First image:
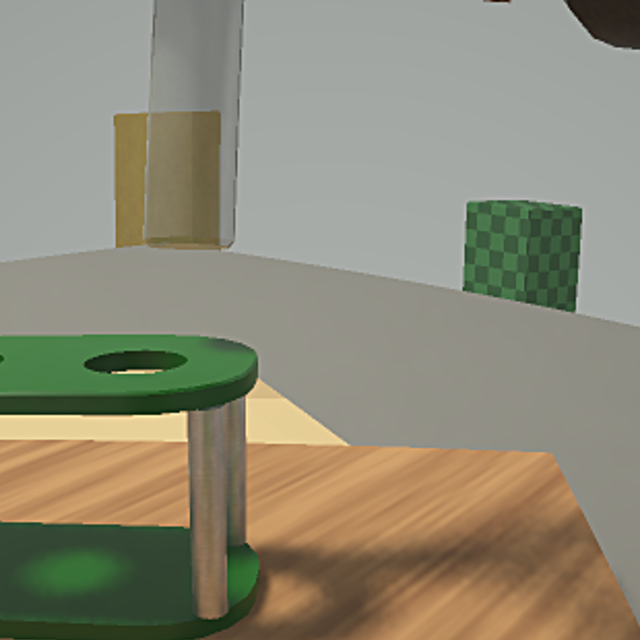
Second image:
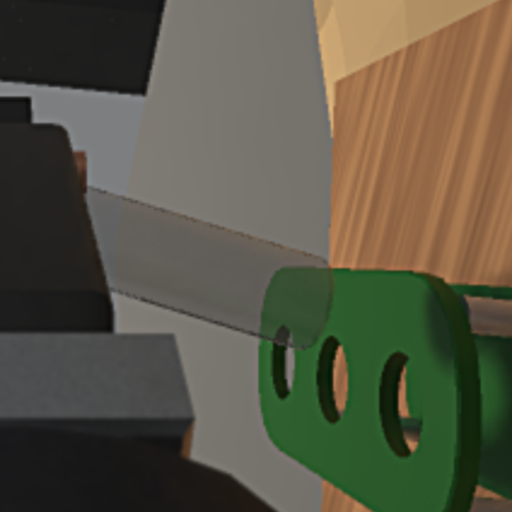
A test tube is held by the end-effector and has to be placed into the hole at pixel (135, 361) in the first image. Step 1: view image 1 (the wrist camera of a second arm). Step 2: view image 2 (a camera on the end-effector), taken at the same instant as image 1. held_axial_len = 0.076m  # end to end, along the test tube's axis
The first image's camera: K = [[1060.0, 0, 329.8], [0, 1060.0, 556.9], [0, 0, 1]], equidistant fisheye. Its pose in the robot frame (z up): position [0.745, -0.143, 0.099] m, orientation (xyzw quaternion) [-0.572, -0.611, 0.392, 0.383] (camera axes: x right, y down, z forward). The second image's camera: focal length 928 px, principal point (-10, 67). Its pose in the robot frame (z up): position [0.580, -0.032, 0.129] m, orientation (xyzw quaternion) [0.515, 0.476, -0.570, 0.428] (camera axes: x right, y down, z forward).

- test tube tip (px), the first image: (188, 246)
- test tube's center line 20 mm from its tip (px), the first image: (193, 119)
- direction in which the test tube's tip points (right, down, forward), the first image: [-0.03, 0.98, 0.22]
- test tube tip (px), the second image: (315, 305)
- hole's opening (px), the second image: (399, 403)
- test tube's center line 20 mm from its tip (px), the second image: (184, 264)
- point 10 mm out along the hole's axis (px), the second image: (333, 396)
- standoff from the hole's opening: 15 mm
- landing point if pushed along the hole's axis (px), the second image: (418, 316)
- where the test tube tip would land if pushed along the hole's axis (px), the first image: (190, 342)
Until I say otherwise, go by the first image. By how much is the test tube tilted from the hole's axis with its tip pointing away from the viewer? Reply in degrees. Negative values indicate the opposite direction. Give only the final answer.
-11
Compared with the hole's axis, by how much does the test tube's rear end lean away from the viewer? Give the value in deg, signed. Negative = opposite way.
11
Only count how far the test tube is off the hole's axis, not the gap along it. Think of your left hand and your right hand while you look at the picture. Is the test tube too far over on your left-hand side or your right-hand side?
It's too far over on the right-hand side.
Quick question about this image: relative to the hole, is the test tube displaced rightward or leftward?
It's displaced rightward.
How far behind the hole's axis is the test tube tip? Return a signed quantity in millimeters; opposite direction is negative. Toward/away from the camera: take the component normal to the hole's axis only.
12
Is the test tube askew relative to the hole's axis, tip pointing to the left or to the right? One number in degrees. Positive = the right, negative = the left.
-3
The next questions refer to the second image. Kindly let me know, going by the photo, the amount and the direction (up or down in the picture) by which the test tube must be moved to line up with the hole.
Down, 13 mm
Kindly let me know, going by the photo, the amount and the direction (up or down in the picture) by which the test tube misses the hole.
Up, 13 mm
